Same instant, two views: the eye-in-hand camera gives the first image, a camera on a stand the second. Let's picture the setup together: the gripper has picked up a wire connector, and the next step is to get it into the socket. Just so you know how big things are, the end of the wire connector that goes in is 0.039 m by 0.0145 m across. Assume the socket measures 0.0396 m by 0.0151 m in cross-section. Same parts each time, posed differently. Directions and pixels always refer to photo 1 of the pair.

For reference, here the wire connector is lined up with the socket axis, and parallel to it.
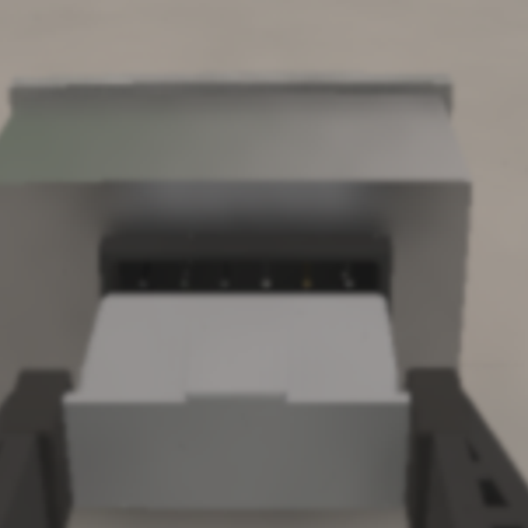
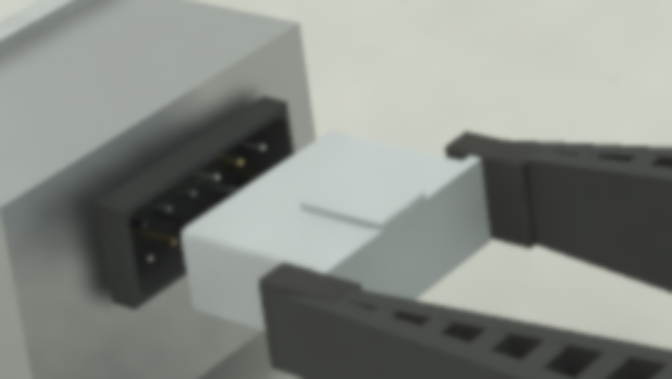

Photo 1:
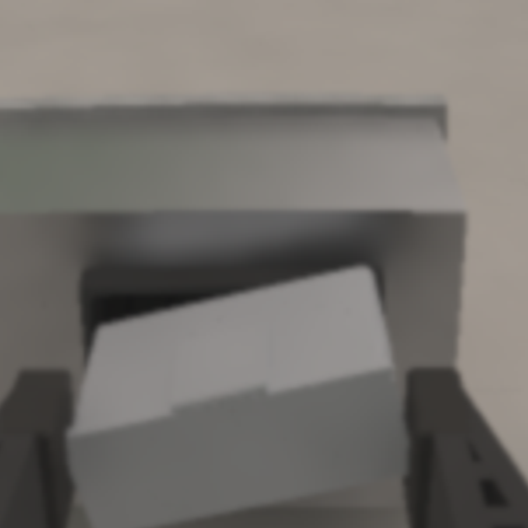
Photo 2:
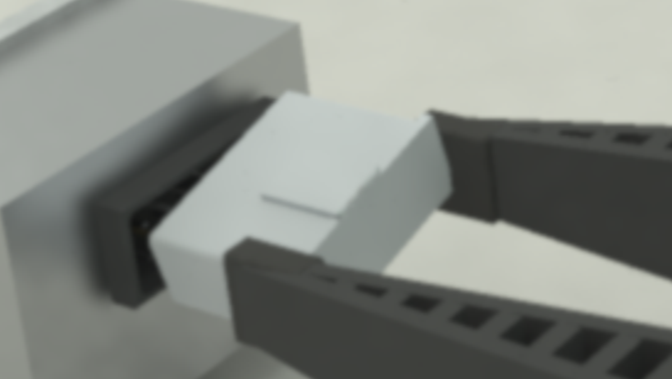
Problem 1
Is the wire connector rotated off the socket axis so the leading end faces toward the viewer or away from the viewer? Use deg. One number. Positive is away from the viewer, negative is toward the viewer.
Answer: 0
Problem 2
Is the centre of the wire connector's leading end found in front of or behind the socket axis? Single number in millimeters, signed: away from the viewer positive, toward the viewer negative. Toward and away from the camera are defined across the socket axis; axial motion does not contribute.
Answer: -2
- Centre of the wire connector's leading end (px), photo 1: (243, 341)
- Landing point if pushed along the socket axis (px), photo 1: (244, 332)
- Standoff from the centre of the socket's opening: 3 mm

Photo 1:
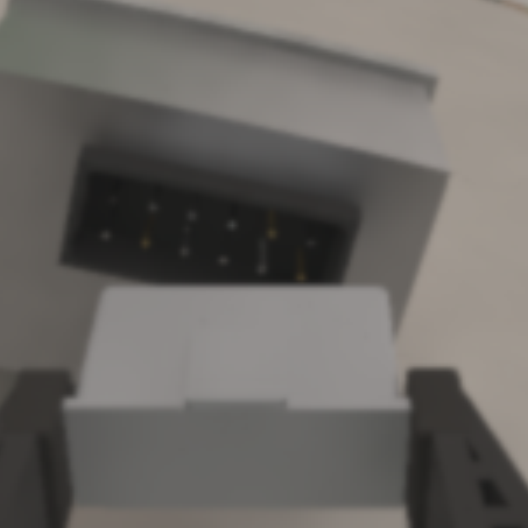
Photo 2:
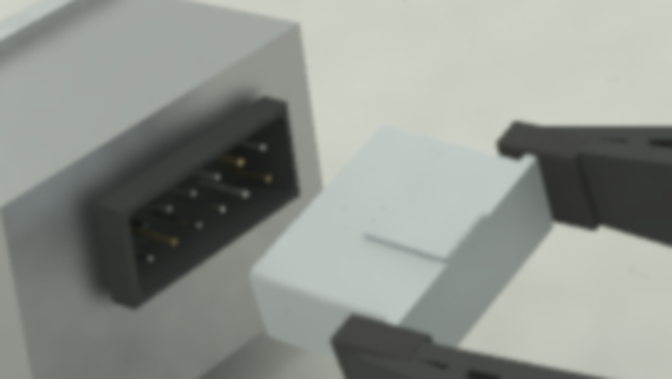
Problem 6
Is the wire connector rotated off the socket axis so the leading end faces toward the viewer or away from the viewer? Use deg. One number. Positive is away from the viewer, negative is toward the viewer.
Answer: -3
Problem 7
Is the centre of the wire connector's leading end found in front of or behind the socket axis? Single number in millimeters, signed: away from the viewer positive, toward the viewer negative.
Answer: 5
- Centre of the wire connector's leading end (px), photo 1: (244, 331)
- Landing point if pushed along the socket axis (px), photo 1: (248, 275)
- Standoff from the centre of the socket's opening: 18 mm
